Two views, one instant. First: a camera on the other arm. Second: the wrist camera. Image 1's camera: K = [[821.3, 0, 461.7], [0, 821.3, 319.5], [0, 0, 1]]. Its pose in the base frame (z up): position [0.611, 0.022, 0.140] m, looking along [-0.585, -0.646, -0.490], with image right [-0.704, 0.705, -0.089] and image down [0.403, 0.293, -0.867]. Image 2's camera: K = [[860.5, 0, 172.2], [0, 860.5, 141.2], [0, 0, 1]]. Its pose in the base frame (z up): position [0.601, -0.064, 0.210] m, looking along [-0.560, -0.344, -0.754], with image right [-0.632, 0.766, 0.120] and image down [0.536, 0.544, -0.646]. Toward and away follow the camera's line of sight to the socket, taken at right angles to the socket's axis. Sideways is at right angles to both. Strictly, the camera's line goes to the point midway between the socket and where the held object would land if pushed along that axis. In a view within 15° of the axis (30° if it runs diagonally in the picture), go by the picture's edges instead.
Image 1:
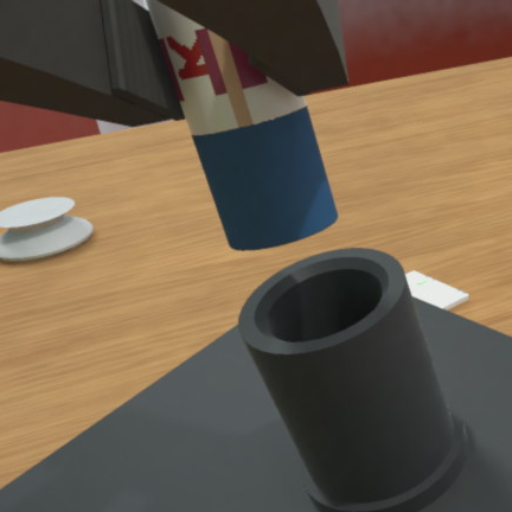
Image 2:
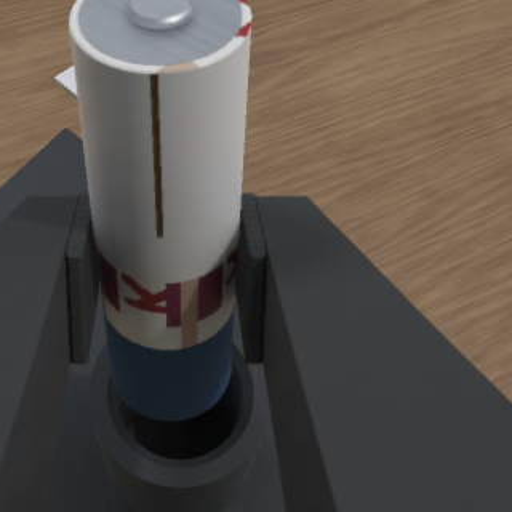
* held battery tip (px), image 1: x=284, y=232
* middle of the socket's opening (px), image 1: x=321, y=296
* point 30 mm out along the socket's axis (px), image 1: x=258, y=141
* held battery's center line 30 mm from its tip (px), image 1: x=226, y=44
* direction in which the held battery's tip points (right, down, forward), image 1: [0.21, 0.90, 0.38]
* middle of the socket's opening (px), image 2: x=180, y=391
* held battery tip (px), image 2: x=170, y=366
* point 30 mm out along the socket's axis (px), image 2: x=182, y=327
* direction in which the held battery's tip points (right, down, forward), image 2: [0.01, 0.72, 0.69]
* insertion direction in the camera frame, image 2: [0.00, 0.53, 0.85]
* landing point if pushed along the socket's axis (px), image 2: x=171, y=393
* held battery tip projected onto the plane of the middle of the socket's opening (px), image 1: x=312, y=299
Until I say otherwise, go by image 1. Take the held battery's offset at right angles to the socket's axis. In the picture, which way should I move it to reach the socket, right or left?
right
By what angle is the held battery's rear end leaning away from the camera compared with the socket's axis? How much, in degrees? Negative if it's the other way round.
13.3
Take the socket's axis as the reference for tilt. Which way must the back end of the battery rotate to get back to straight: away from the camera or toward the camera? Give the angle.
Toward the camera, 13.3°
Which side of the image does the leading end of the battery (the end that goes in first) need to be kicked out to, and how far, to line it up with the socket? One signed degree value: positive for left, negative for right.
-4.9°
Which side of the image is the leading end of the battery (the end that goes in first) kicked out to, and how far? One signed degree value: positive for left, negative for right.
4.9°
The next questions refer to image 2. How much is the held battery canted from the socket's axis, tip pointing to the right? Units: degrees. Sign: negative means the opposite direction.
1.0
